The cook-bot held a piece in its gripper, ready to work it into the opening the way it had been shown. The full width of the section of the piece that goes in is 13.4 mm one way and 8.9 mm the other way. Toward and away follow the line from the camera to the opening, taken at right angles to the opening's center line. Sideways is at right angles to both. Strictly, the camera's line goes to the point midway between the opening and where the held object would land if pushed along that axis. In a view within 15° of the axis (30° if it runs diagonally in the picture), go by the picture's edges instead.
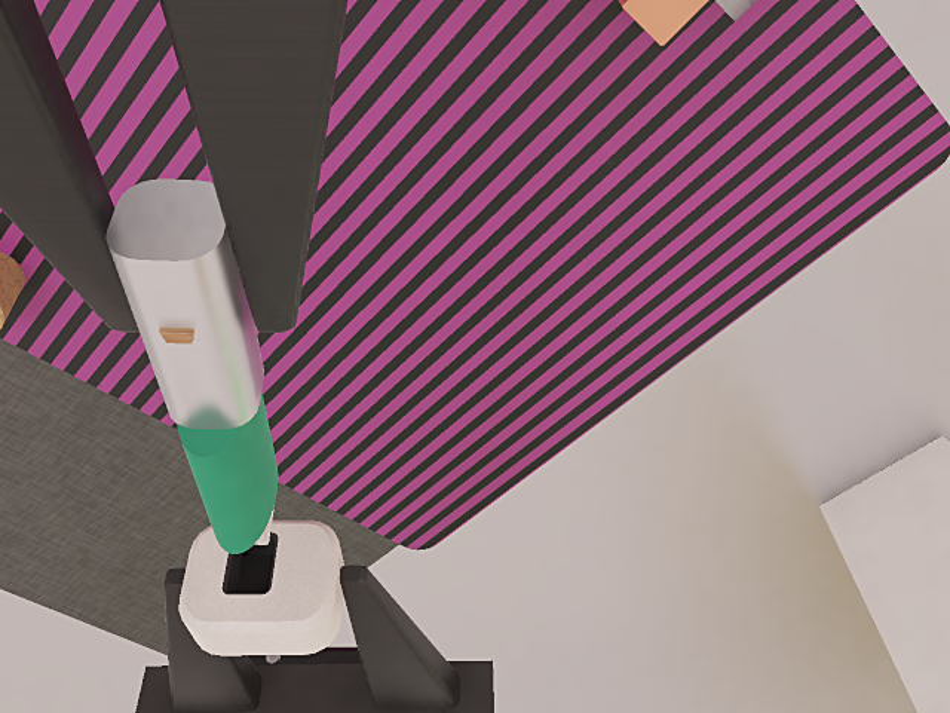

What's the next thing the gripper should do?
Tilt the piece's back end 2.7° left, pivoting on its tip. Move the piece 4 mm left and 2 mm farther from the camera. Then push it straight in.
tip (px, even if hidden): [252, 517]
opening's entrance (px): [250, 562]
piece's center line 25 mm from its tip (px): [235, 456]
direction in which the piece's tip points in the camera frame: [-0.07, 0.63, 0.77]
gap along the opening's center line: 23 mm
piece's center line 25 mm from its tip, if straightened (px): [228, 456]
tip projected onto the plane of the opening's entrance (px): [270, 563]
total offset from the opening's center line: 5 mm
